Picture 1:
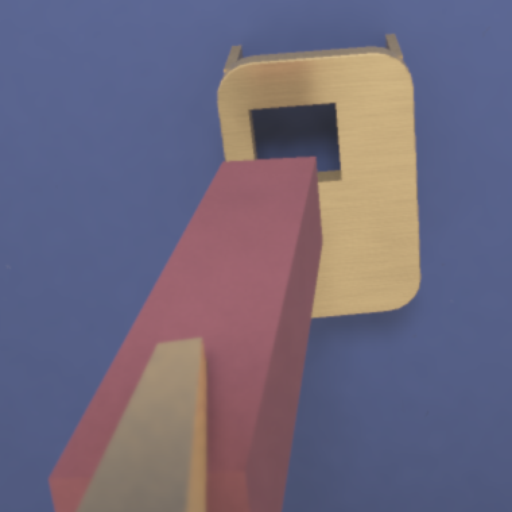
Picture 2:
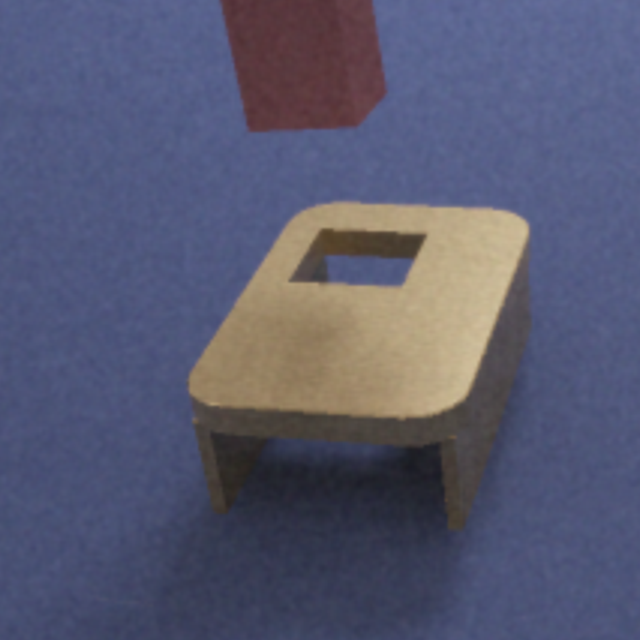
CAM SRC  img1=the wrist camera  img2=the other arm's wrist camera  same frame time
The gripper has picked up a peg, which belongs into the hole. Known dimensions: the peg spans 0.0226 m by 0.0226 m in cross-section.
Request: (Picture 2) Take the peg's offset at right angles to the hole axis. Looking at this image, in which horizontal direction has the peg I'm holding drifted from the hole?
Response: To the left.
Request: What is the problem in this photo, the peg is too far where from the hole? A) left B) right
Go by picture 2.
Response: A
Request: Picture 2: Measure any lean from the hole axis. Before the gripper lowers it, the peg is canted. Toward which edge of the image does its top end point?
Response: Left
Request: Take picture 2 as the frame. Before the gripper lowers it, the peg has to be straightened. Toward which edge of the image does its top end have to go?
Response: Right
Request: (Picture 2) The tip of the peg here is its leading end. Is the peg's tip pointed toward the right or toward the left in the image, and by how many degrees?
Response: Toward the right, 3°
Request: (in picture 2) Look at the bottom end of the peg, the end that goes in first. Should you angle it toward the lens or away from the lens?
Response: away
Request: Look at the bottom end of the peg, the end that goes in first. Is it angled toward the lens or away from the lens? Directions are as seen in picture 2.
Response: toward
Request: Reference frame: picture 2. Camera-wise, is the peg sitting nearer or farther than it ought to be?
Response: farther
